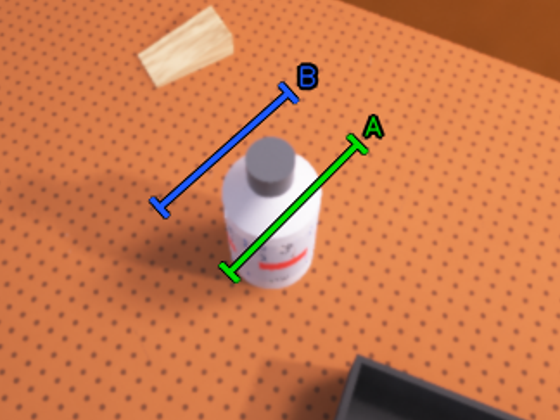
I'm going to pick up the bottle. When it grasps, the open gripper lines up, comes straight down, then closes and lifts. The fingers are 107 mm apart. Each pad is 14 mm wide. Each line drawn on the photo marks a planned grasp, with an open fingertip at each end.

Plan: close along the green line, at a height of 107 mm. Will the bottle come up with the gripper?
No
